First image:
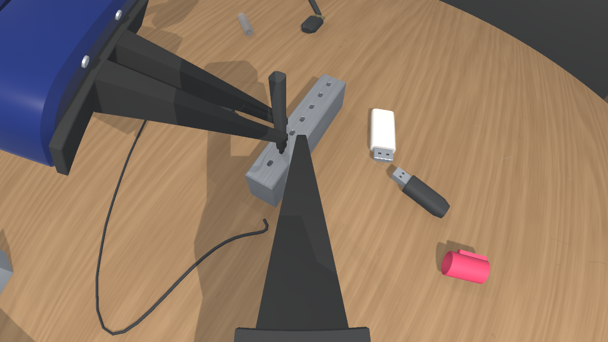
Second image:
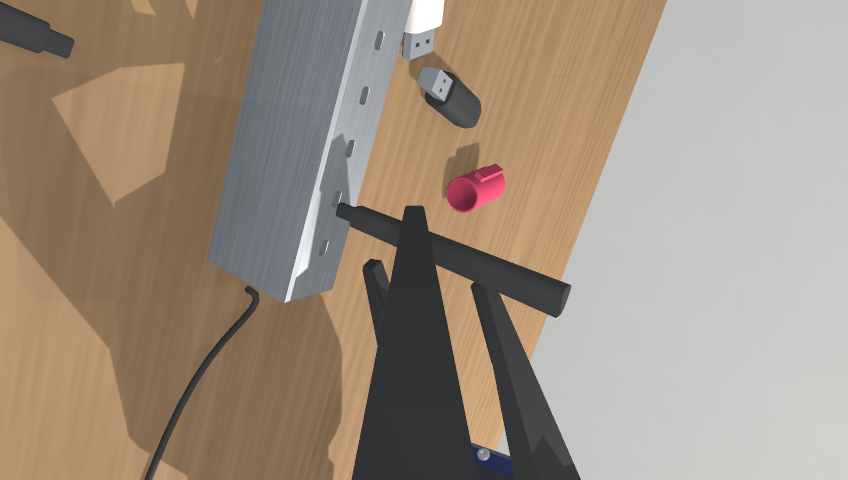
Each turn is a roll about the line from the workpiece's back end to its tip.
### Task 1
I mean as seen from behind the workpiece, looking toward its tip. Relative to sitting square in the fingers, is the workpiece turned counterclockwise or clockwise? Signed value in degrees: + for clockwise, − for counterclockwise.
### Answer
30

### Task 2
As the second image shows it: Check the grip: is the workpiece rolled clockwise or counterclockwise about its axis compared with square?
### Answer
Clockwise

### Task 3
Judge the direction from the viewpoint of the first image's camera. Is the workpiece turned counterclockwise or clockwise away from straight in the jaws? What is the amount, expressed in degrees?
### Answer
30° clockwise
